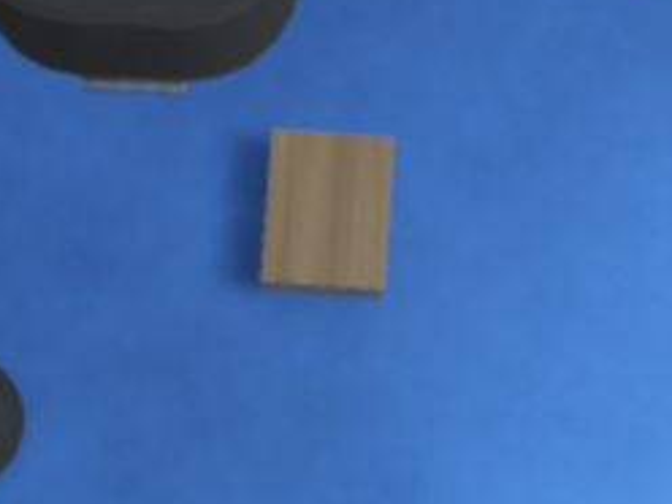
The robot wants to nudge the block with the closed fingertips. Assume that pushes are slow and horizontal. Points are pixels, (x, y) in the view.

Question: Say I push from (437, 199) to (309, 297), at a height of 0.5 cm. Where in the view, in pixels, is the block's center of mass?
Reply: (326, 215)

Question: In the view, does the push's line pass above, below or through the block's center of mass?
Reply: Below it

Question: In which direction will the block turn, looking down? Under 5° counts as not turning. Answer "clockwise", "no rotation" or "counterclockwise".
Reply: clockwise
